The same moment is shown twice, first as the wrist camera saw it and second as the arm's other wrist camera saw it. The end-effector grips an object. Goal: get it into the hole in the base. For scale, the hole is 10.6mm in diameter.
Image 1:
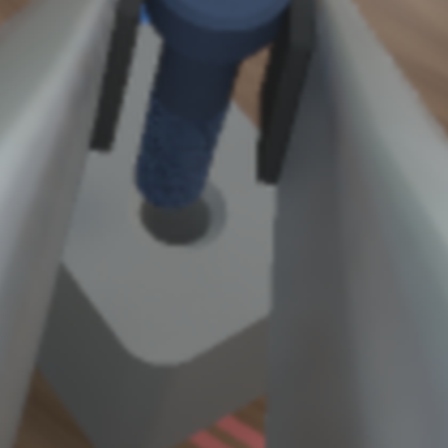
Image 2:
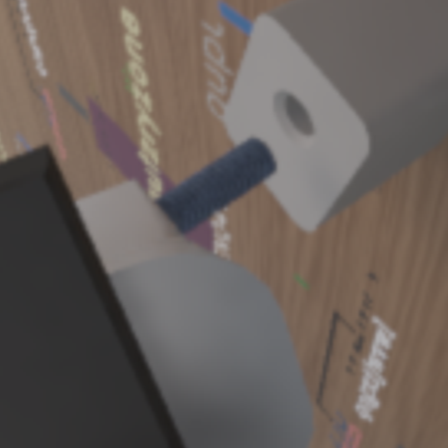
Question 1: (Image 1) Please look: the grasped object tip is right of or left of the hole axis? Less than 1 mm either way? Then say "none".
Left
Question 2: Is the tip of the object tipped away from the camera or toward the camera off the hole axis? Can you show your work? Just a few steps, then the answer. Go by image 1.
Tip at (168, 179)
30 mm back along its center line: (196, 72)
If it were straight, that would be at (200, 55)
The difference has a component of 17.0 px toward the camera
At about 6.49 px/mm, that's 17.0 / 6.49 = 2.6 mm
Its back end leans asin(2.6 / 30) = 5° that way, so its tip points away from the camera
Answer: Away
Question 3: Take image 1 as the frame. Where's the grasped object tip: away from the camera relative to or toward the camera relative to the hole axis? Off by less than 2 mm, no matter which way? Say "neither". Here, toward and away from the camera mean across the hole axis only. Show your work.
Image 1: tip at (168, 179), hole at (177, 209)
Image 2: tip at (262, 155), hole at (293, 119)
Let g be the gap along the axis, d the offset away from image 1's camera, and s the offset to the right in image 1
s ≈ -2.2 mm
In image 1 it looks 3.8 mm out along the axis: 0.51 g + 0.86 d + 0.01 s = 3.8
In image 2 it looks 10.0 mm out along the axis: 0.87 g + 0.42 d - 0.24 s = 10.0
Solving: g = 12.2 mm, d = -2.8 mm
Answer: Toward
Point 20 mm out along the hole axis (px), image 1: (197, 138)
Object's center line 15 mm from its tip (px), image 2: (211, 189)
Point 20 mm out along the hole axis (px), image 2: (224, 160)
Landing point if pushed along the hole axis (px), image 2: (303, 130)
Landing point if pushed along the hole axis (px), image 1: (158, 220)
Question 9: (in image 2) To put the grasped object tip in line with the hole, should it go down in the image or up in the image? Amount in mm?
Up, 3.3 mm
